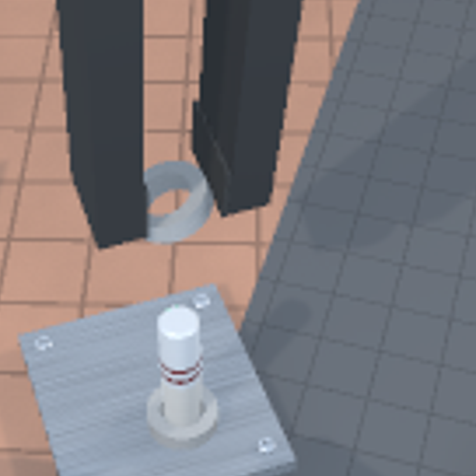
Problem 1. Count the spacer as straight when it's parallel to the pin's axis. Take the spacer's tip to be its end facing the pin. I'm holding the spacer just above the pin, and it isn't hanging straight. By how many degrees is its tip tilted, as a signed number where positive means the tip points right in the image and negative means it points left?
16°
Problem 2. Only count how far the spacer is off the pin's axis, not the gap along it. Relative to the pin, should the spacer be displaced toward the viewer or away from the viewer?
Toward the viewer
